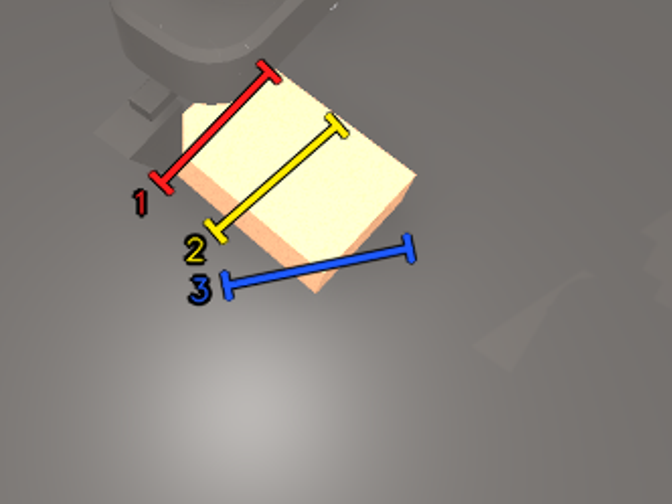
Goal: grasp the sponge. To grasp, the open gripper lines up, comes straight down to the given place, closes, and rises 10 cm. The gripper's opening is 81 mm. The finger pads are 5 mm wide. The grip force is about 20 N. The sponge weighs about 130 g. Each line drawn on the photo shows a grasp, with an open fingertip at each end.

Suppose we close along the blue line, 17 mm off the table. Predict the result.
It slips out as the fingers close.
